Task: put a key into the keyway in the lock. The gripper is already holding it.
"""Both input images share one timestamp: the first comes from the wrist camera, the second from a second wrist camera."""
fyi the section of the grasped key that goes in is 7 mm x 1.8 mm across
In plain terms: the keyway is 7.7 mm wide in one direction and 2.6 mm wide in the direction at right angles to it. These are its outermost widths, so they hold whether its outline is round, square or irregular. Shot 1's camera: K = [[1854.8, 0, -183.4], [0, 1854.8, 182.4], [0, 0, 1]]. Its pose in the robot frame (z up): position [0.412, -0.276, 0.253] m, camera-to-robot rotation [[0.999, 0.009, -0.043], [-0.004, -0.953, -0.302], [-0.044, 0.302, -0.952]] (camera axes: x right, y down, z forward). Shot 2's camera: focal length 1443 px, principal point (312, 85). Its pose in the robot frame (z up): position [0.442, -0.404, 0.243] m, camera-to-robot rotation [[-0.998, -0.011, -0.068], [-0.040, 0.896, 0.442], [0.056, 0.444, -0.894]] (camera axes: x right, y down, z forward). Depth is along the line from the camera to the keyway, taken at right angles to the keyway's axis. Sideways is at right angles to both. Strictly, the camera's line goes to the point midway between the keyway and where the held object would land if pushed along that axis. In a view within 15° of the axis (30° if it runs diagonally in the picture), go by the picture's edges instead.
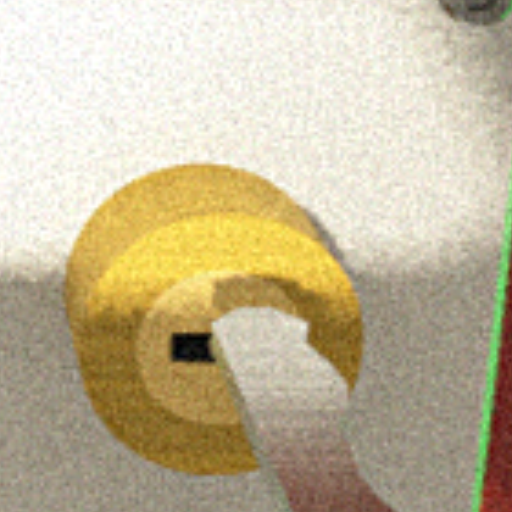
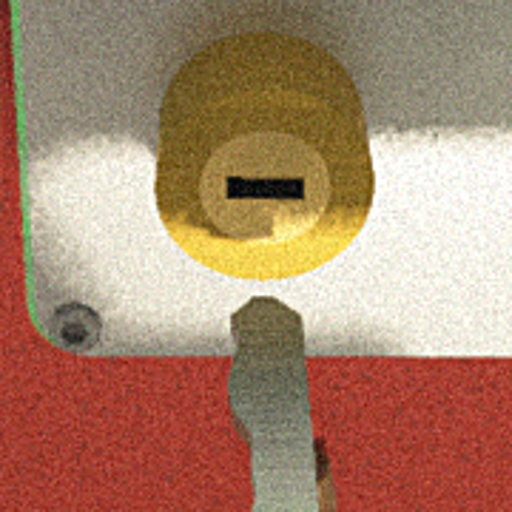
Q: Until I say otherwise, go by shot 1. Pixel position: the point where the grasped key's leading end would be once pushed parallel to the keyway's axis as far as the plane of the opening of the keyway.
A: (229, 268)

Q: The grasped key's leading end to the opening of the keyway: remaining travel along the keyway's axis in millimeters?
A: 10.5 mm

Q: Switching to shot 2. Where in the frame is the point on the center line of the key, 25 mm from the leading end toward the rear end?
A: (271, 487)

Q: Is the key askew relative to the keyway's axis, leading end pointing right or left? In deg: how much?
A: 0 degrees

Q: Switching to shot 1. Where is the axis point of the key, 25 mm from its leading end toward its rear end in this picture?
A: (331, 478)

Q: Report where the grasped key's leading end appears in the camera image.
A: (254, 319)

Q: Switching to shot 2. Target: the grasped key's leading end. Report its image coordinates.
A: (263, 304)

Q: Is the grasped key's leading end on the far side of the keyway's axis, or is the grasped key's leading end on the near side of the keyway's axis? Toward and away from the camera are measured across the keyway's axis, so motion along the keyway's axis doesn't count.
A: Far side

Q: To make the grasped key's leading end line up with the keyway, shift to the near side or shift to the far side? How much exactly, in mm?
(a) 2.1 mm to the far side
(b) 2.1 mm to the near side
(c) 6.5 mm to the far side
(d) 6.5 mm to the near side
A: d

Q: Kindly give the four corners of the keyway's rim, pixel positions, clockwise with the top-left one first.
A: (226, 176), (304, 177), (303, 199), (225, 199)

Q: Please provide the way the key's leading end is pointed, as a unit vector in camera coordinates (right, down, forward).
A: [-0.06, -0.44, 0.89]

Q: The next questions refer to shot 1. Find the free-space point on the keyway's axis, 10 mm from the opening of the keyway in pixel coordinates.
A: (242, 401)

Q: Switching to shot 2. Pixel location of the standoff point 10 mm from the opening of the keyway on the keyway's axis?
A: (268, 242)

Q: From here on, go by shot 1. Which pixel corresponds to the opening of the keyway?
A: (220, 347)

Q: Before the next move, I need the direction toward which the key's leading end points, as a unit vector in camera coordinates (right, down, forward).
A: [0.04, -0.30, 0.95]

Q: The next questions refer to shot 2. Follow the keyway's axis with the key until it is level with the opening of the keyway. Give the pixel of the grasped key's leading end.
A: (260, 244)

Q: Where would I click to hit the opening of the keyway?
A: (265, 188)

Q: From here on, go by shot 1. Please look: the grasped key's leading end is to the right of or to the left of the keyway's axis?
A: Right
